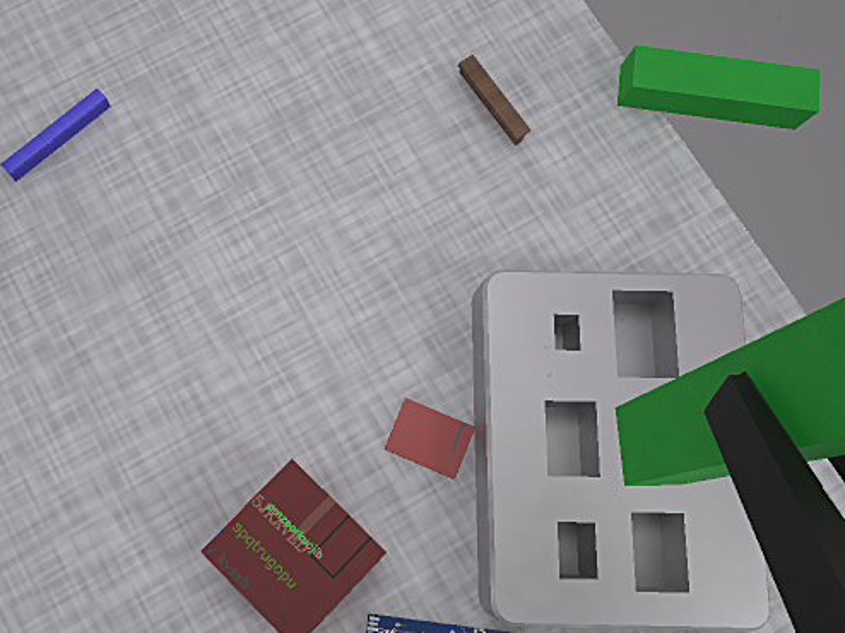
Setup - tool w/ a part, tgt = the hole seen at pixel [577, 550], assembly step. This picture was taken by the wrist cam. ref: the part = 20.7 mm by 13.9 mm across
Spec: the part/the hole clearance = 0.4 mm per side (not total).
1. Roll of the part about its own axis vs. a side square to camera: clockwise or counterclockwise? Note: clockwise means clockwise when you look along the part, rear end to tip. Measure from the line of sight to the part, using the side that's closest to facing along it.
Clockwise

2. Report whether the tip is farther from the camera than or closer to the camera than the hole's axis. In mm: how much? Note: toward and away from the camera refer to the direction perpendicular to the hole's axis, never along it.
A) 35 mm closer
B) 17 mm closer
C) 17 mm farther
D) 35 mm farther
B

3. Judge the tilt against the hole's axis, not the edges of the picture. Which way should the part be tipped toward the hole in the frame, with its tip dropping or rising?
rising

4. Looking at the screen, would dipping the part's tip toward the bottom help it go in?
No

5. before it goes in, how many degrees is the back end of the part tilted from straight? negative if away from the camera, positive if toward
+1.5°

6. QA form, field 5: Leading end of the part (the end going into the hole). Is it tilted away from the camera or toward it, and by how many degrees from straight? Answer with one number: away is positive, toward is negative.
1.5°

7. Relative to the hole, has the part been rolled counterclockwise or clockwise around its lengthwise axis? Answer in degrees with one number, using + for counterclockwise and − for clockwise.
1.1

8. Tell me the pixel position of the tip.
[646, 445]

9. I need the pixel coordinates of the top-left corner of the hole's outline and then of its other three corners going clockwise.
[557, 521], [595, 522], [598, 579], [559, 578]

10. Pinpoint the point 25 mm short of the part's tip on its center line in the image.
[703, 427]

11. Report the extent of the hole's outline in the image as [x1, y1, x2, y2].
[557, 521, 598, 579]

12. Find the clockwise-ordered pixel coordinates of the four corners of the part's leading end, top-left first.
[615, 407], [667, 407], [678, 485], [624, 485]

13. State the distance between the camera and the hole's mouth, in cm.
27.4 cm

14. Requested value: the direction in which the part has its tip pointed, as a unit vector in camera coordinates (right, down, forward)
[0.02, 0.23, 0.97]

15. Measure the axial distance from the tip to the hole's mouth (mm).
85

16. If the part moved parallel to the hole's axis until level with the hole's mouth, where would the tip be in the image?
[529, 464]

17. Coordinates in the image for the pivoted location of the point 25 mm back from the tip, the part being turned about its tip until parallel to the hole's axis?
[707, 436]
